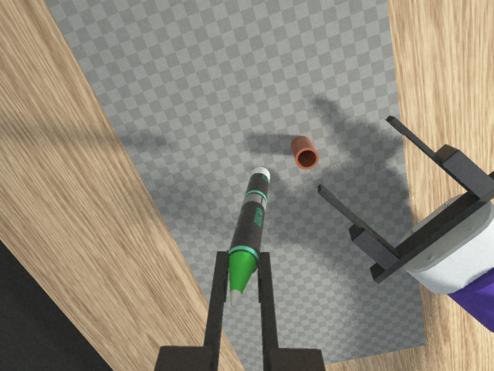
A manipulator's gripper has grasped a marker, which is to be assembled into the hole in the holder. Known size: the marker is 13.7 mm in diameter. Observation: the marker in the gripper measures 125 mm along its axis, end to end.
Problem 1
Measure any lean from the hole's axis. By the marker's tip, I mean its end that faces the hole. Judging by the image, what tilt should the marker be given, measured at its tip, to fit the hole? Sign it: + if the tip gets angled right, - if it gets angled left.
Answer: -5°
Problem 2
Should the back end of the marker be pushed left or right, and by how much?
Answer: Right, 5°
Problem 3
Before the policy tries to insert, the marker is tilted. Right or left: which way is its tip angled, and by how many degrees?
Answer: Right, 5 degrees
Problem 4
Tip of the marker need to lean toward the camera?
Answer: Yes
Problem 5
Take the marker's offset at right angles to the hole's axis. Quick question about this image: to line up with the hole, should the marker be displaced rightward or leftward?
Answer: It should be displaced rightward.
